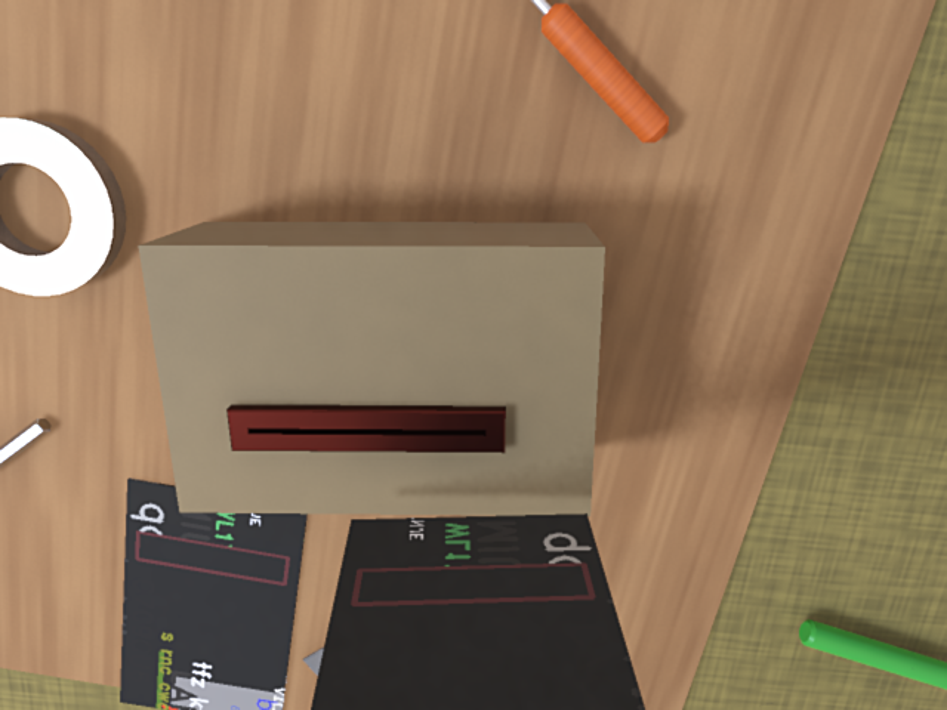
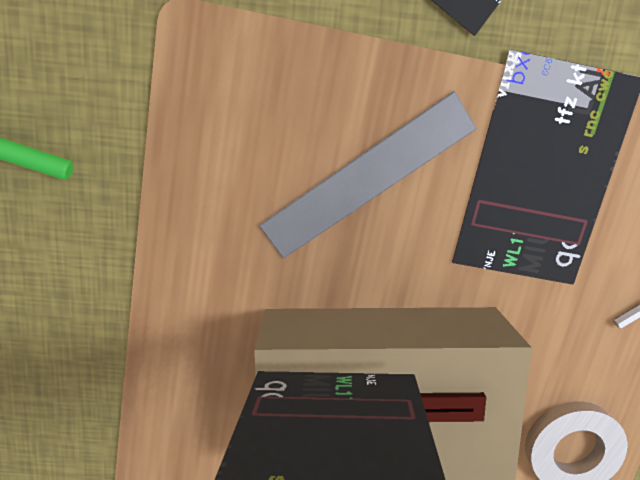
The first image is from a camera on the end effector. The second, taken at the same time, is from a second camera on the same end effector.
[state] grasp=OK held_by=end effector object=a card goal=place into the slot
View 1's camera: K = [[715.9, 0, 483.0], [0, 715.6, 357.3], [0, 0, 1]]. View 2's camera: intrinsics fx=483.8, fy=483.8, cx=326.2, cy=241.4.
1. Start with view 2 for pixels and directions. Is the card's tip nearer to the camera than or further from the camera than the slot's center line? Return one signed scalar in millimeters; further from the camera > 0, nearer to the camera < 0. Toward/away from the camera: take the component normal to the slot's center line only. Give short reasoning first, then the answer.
View 2: tip at (335, 373), slot at (399, 410)
View 1: tip at (469, 517), slot at (366, 432)
Let g be the gap along the axis, d the offset away from view 2's camera, and s the offset to the right in view 2
s ≈ -20.0 mm
In view 2 it looks -16.7 mm out along the axis: 0.58 g + 0.81 d + 0.07 s = -16.7
In view 1 it looks 9.5 mm out along the axis: 0.45 g - 0.75 d + 0.49 s = 9.5
Solving: g = 5.2 mm, d = -22.6 mm
Final answer: -22.6

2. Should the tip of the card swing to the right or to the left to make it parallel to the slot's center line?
Left

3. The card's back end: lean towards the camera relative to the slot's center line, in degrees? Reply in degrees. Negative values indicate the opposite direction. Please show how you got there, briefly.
If it were straight, the card would be seen about 31° from end-on
It's seen about 26° from end-on
Its back end leans 31 - 26 = 5° nearer to the camera, so its tip points further from the camera
Final answer: 5

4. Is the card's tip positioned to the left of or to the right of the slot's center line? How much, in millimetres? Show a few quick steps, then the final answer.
Tip at (335, 373), slot at (399, 410)
Gap along the axis ≈ 5.4 mm
Pushed straight in, it lands at (335, 365)
Its miss has a component of 55.4 px to the left
Scale that way ≈ 2.77 px/mm
Offset = 55.4 / 2.77 = 20.0 mm
Final answer: 20.0 mm left

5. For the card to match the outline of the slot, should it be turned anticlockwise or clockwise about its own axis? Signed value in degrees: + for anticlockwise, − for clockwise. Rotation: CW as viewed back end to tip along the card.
0
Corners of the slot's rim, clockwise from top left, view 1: (250, 428), (482, 429), (482, 435), (251, 434)
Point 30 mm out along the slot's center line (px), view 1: (339, 498)
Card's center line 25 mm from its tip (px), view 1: (473, 593)
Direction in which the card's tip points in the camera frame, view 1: [-0.04, -0.39, 0.92]
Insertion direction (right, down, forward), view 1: [0.02, -0.32, 0.95]
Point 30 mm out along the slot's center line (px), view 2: (415, 469)
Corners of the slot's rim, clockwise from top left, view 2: (327, 409), (471, 408), (471, 411), (327, 413)
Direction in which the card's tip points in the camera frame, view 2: [0.04, -0.19, 0.98]
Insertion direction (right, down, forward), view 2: [-0.02, -0.27, 0.96]
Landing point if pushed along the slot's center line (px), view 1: (470, 505)
